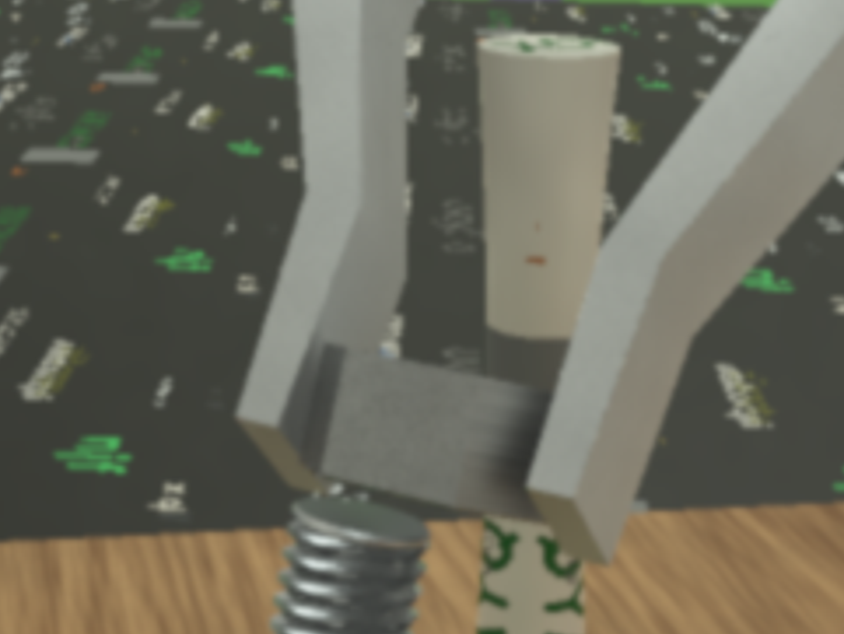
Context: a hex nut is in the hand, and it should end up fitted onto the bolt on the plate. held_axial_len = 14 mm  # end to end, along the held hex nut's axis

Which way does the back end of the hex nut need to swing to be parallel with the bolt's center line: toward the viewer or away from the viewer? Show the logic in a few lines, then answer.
If it were straight, the hex nut would be seen about 78° from end-on
It's seen about 87° from end-on
Its back end leans 87 - 78 = 9° away from the viewer, so its leading end points toward the viewer
=> Toward
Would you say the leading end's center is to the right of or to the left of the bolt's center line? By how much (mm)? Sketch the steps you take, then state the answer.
Leading end at (421, 494), bolt at (362, 516)
Gap along the axis ≈ 3.5 mm
Pushed straight on, it lands at (416, 526)
Its miss has a component of 54.6 px to the right
Scale that way ≈ 9.26 px/mm
Offset = 54.6 / 9.26 = 5.9 mm
=> Right, 5.9 mm
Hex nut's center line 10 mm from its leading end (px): (440, 402)
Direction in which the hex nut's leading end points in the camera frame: [-0.21, 0.96, -0.19]
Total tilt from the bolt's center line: 9°
